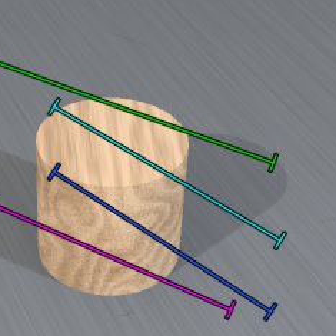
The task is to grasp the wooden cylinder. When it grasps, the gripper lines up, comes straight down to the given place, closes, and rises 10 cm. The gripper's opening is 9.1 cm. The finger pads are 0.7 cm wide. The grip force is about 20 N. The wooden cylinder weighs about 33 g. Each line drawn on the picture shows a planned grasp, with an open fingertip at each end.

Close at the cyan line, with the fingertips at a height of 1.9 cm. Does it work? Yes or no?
No
